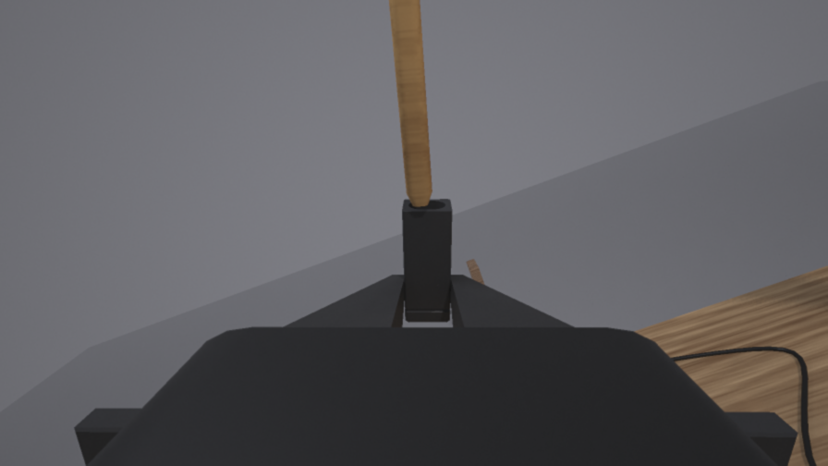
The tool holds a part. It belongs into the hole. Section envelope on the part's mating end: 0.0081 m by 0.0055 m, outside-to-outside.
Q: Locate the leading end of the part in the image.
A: (420, 204)

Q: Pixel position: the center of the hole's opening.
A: (427, 204)

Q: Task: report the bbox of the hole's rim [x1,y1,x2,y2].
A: [408, 200, 445, 209]

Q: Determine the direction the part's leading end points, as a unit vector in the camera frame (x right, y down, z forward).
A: [0.08, 0.92, 0.39]

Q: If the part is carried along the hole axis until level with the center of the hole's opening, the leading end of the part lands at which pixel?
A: (420, 212)

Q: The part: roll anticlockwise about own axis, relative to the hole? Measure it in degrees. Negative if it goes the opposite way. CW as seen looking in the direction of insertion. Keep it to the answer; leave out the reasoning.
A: 0.7

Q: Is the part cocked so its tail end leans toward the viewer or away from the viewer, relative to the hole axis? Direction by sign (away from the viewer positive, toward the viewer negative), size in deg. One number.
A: -1.1

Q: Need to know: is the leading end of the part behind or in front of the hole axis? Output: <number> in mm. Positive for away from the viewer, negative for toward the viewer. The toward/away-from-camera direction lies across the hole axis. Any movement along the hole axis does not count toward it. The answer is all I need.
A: -7.3

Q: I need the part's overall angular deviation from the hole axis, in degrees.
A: 3.8°
